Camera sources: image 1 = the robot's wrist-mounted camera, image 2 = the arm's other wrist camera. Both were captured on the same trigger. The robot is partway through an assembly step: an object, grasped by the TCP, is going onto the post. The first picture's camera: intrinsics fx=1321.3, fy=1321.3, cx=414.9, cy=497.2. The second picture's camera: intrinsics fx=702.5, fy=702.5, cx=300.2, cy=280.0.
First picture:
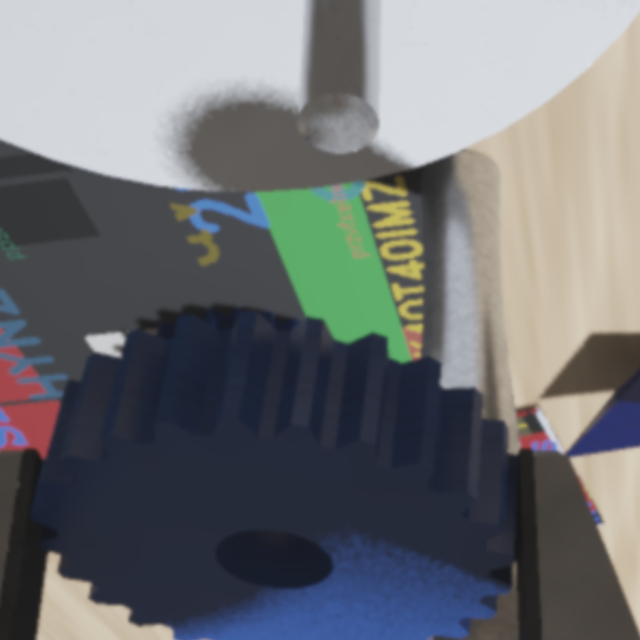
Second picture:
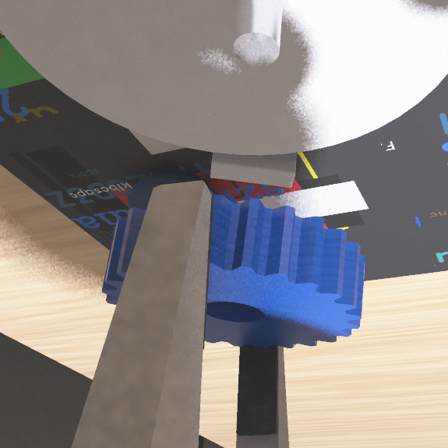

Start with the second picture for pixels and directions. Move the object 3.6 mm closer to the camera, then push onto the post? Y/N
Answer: No. Swing the object's rear end 2° right and 5° closer to the camera, pivoting on its leading end. Then make that move, and push it straight on.
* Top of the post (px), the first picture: [338, 130]
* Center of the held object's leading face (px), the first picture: [289, 462]
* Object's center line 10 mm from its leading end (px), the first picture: [276, 548]
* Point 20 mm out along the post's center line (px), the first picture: [333, 267]
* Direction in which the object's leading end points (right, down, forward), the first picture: [0.08, -0.84, 0.54]
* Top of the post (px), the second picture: [256, 53]
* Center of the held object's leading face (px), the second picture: [240, 253]
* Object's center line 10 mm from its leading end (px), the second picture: [233, 305]
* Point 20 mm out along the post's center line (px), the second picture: [249, 132]
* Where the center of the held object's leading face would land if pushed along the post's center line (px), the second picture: [256, 66]
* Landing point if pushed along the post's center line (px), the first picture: [307, 126]
